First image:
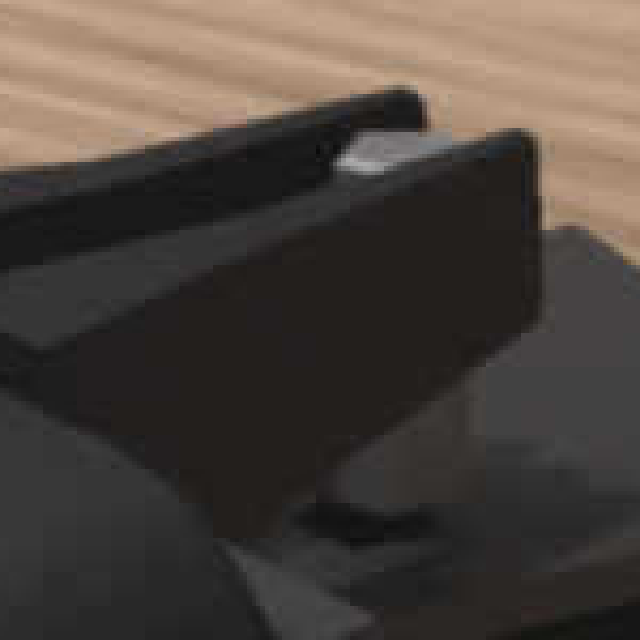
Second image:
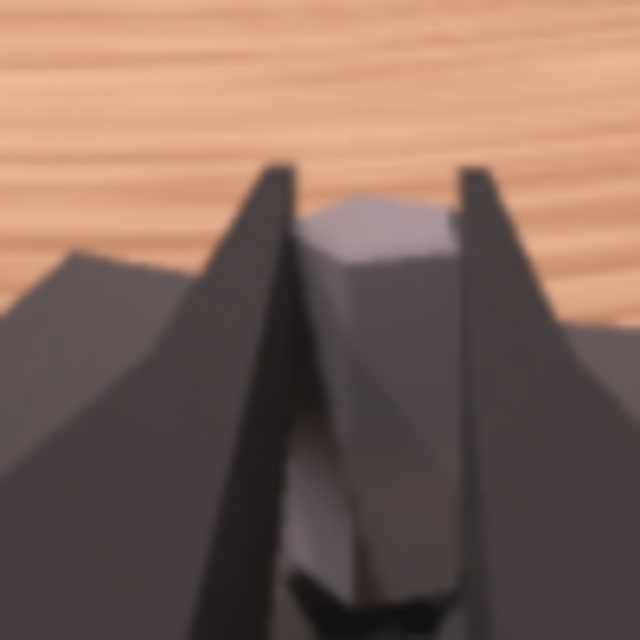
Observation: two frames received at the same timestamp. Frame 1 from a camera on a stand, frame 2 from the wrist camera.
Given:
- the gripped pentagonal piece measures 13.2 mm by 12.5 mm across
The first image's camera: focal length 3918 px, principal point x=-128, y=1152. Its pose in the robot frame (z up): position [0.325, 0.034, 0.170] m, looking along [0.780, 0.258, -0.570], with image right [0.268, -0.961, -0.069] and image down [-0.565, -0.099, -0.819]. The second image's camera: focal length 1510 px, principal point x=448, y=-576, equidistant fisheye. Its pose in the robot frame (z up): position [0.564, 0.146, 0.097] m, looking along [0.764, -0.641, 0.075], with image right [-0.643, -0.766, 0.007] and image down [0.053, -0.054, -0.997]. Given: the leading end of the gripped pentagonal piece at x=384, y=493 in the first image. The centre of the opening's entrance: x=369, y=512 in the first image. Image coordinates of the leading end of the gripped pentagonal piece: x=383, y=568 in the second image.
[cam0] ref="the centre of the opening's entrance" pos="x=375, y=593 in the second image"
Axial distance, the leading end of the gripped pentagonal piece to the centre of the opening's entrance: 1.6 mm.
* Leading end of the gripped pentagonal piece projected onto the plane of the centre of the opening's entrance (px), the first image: x=384, y=510
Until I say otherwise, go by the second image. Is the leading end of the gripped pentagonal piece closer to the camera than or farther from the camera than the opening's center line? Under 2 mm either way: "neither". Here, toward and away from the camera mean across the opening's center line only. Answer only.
neither
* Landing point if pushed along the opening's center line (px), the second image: x=383, y=583
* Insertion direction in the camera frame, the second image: [-0.01, 1.00, -0.08]
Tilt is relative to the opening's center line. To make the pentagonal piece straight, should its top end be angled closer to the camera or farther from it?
It should be angled closer to the camera.
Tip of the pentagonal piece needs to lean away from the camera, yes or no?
Yes
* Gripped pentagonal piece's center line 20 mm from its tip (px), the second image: x=381, y=354
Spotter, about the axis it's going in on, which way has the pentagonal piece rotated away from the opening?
Counterclockwise
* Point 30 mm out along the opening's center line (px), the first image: x=370, y=189
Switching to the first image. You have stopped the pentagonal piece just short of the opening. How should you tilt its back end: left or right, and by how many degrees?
Left, 4°
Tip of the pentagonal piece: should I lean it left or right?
Right.
